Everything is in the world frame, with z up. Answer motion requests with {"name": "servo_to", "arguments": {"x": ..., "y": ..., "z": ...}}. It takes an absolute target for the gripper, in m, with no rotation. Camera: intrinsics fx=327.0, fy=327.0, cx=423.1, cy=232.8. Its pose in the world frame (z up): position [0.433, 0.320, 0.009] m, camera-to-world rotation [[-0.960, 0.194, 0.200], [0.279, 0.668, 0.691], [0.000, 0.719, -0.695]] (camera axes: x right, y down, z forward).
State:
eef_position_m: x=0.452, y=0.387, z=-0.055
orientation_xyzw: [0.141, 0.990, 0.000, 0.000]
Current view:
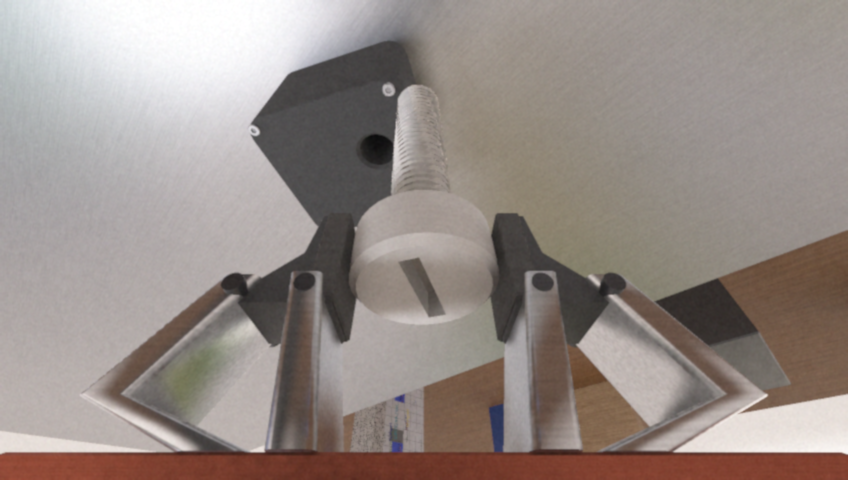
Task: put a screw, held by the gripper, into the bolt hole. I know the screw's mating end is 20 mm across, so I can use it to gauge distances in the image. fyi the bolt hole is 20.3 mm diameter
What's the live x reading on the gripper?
0.452

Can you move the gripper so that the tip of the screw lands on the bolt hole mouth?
{"name": "servo_to", "arguments": {"x": 0.484, "y": 0.412, "z": -0.068}}

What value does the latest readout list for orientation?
[0.141, 0.990, 0.000, 0.000]

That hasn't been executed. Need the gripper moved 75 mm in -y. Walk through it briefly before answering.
Now at x=0.452, y=0.387, z=-0.055
Move by x=0.000, y=-0.075, z=0.000
x: 0.452 + 0.000 = 0.452
y: 0.387 - 0.075 = 0.312
z: -0.055 + 0.000 = -0.055
Answer: {"name": "servo_to", "arguments": {"x": 0.452, "y": 0.312, "z": -0.055}}
